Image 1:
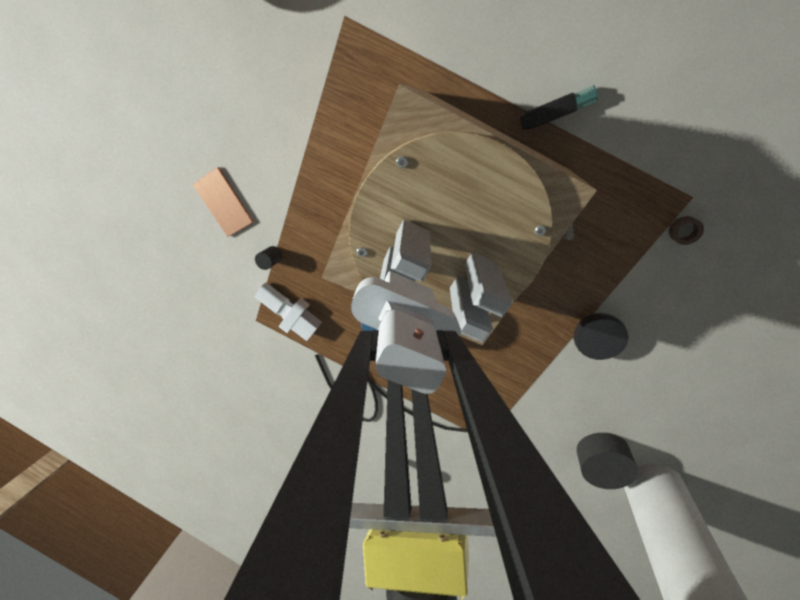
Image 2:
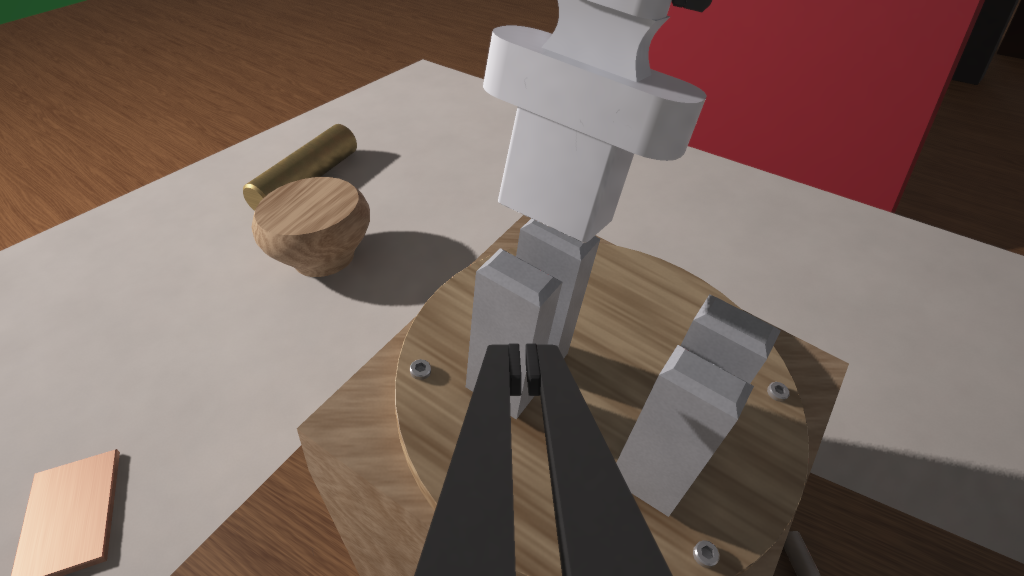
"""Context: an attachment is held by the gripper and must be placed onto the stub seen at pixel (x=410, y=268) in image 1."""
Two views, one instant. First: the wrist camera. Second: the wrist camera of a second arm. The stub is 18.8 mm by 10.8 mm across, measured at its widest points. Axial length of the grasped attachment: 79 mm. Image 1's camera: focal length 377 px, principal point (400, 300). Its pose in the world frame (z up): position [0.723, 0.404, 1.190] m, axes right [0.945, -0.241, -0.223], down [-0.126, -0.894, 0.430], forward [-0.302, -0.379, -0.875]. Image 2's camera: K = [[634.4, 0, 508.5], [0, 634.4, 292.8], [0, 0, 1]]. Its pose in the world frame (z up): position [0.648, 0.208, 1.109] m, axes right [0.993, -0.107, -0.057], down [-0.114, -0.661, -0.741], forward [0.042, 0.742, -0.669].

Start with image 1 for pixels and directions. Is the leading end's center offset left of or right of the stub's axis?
left

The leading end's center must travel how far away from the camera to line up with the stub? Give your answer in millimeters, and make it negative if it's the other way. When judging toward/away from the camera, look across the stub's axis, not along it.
-8

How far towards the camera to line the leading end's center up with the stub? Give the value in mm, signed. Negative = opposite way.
8

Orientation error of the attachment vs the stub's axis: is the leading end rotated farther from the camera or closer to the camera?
farther

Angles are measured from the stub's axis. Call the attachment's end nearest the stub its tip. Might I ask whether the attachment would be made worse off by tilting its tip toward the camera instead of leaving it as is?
No

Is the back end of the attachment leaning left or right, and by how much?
Right, 3°

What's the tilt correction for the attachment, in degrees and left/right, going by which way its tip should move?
3° right

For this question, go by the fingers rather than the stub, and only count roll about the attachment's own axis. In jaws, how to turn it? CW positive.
-24°

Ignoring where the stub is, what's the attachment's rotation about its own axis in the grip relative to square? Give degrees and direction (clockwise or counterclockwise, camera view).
24° clockwise
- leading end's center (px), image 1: (404, 294)
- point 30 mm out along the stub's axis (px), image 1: (409, 297)
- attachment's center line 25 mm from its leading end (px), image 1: (406, 310)
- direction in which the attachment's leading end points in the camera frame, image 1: [-0.01, -0.31, 0.95]
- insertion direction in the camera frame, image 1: [0.05, -0.51, 0.86]
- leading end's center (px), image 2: (555, 211)
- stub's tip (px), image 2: (561, 228)
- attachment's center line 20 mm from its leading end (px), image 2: (576, 133)
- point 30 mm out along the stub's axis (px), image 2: (582, 131)
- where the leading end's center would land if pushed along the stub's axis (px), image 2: (547, 247)
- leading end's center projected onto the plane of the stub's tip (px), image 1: (405, 282)

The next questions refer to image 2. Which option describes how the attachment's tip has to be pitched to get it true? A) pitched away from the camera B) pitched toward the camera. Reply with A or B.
A
